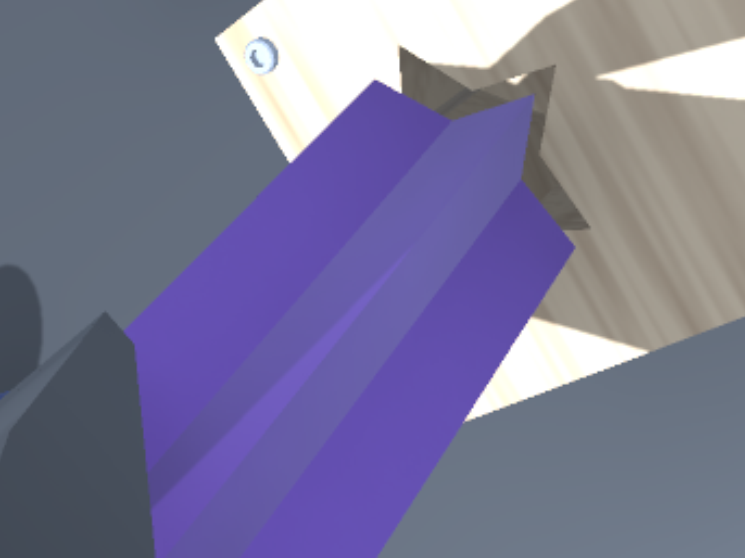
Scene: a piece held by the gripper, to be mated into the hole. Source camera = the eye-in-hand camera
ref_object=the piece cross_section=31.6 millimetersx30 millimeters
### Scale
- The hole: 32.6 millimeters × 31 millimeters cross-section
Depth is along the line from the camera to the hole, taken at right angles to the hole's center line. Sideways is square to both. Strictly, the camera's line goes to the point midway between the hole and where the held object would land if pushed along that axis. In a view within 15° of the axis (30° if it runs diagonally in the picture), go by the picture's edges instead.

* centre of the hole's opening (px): [468, 165]
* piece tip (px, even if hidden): [454, 187]
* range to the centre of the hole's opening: 18.3 cm
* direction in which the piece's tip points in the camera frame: [0.50, -0.60, 0.63]
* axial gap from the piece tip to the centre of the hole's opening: 3.1 mm
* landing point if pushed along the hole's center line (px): [465, 178]
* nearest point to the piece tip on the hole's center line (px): [457, 174]

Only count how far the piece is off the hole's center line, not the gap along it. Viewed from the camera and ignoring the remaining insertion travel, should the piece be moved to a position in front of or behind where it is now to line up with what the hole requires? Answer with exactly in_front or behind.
in_front

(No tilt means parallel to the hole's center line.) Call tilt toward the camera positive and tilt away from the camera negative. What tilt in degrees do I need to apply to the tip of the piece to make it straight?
+2°

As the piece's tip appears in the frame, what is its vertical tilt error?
Tip tilted up

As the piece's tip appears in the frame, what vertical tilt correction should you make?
Tip tilted down
